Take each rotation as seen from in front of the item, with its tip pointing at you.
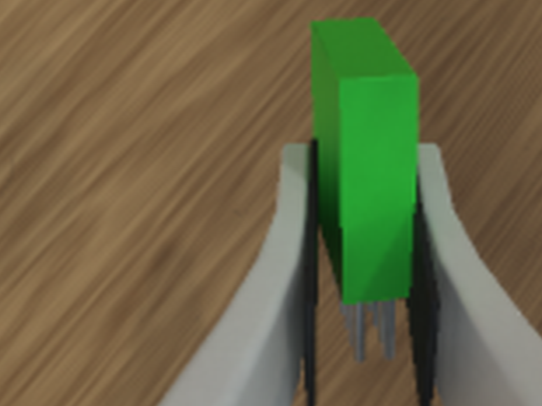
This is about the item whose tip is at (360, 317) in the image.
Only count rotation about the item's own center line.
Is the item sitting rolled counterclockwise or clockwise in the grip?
Clockwise
